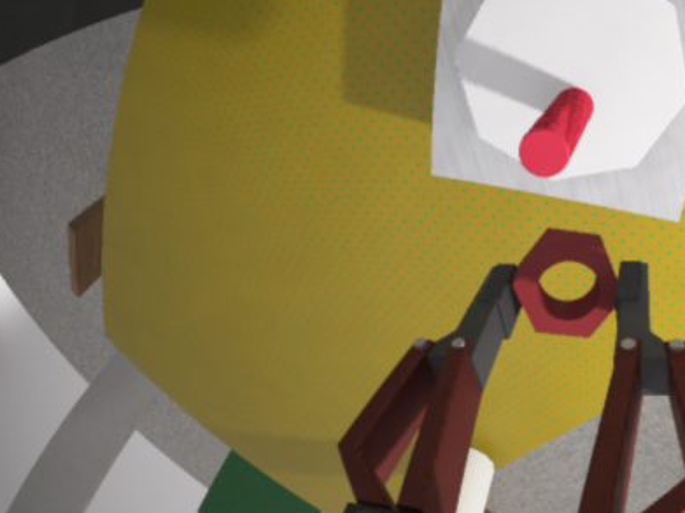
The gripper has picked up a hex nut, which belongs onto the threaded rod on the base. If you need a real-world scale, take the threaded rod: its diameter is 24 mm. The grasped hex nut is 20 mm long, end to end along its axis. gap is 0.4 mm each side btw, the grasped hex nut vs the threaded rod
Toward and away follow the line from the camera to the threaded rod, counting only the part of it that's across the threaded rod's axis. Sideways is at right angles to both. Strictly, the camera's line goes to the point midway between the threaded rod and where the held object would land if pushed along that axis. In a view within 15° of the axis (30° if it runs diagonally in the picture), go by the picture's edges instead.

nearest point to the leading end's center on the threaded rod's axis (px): (527, 179)
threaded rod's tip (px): (543, 154)

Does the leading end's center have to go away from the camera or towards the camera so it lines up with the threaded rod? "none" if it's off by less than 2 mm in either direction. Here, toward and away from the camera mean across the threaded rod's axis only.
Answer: towards

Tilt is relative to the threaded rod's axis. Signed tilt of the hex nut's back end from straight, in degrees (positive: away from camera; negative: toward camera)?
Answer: -17°

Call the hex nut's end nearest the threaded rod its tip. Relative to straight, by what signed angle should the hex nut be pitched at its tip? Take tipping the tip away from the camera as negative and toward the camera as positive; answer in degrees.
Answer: +17°
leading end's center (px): (567, 273)
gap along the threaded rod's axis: 27.9 mm
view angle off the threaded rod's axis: 24 degrees
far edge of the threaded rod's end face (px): (534, 174)
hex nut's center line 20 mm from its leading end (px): (568, 291)
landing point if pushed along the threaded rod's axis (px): (577, 240)
